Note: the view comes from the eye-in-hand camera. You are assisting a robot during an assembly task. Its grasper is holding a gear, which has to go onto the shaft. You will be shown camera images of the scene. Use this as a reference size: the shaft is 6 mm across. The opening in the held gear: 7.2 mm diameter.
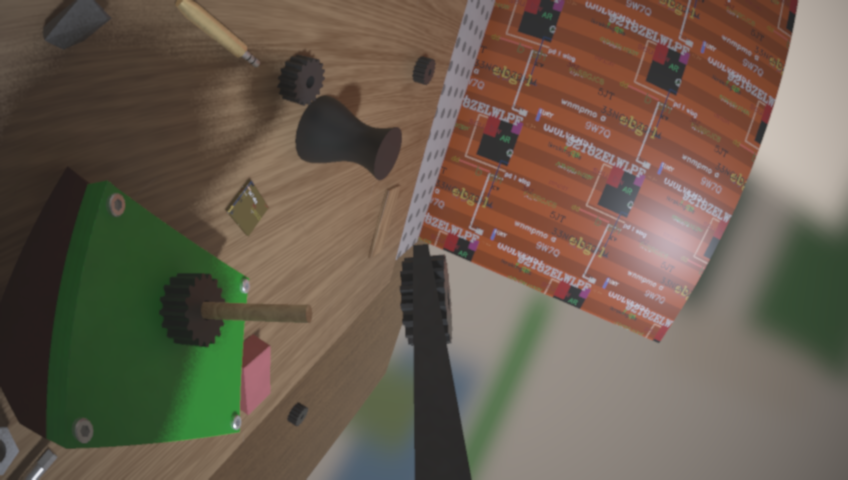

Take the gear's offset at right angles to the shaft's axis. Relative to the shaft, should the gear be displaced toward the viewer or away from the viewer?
Away from the viewer
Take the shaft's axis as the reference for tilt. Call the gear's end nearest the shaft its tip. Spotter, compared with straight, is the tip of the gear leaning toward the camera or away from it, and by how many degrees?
Away from the camera, 4°
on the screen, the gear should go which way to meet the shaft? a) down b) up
a
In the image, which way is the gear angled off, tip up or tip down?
Tip down
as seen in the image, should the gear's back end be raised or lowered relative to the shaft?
it should be lowered.
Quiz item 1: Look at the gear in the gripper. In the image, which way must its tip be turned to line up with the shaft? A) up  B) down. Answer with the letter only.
A
